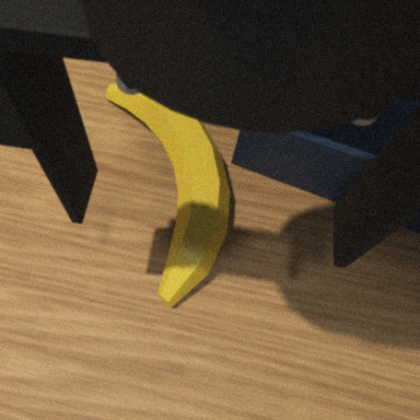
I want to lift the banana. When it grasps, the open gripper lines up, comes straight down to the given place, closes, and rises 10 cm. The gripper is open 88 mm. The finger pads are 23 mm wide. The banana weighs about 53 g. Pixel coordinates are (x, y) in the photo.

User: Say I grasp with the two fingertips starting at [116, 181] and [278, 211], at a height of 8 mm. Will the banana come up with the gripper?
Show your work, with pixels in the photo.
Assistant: Way in: clear.
The fingers overlap it by 16 mm from their tips.
Width at the pads: 31 mm
Once gripped, the pads press on it about 5° from head-on.
Weight: about 53 g
Center of mass: [181, 165], 20 mm horizontally from the middle of where it's gripped
The pads can hold that.
Answer: Yes
